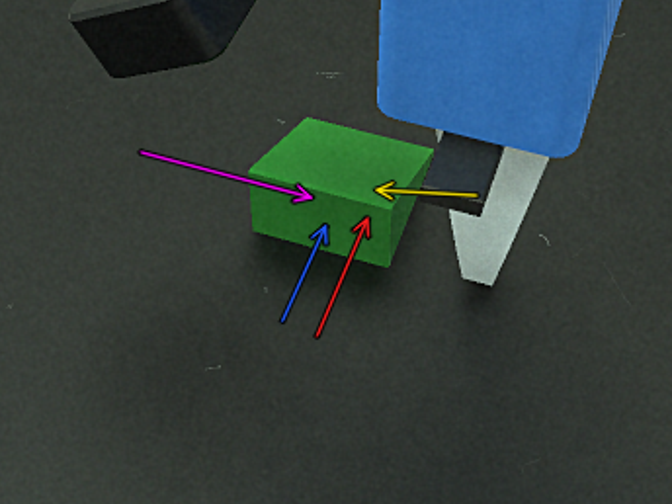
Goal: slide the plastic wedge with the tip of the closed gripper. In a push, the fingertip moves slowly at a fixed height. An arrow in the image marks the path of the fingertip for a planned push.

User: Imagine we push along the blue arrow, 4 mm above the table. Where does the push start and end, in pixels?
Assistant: From (282, 321) to (325, 226)

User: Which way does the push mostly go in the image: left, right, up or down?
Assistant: up

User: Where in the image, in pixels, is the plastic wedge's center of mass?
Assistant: (338, 187)

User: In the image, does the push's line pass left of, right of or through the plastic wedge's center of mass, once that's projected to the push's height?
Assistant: Through it

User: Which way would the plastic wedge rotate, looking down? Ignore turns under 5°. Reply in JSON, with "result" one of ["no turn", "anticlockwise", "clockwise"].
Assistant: {"result": "no turn"}
